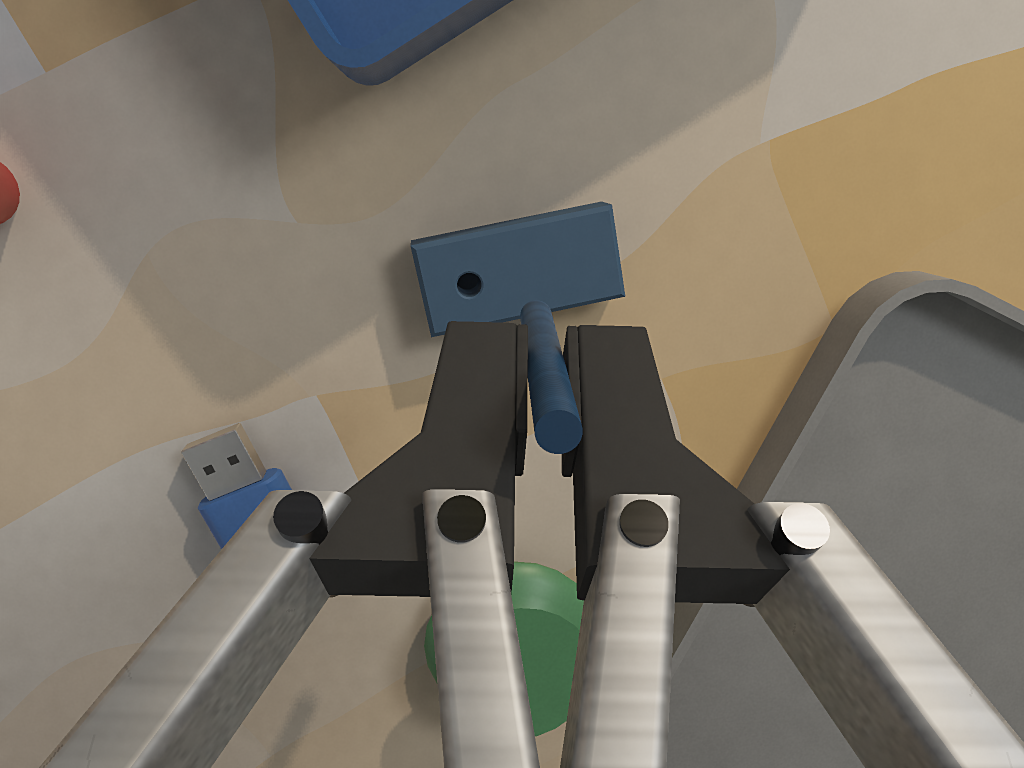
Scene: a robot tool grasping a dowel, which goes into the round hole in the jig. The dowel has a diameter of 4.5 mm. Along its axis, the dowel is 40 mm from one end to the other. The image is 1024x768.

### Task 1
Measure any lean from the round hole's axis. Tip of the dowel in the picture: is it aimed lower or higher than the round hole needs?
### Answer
higher

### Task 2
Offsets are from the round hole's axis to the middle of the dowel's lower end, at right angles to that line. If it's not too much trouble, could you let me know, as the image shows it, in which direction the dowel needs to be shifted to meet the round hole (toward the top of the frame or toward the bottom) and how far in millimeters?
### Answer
Toward the bottom of the frame, 2.2 mm

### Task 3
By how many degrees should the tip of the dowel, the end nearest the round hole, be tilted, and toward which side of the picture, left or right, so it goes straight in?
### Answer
5° to the left

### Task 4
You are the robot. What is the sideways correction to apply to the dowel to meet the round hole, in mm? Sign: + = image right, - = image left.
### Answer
-7.3 mm

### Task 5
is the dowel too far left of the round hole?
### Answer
no
